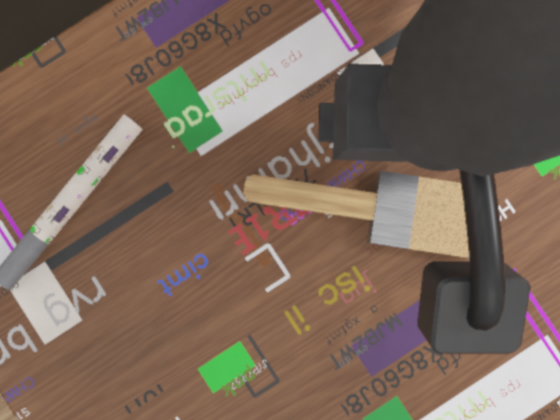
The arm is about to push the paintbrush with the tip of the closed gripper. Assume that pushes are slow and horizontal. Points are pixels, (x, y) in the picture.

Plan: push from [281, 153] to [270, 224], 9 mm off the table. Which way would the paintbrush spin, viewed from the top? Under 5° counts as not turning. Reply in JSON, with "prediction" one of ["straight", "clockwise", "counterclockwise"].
{"prediction": "counterclockwise"}
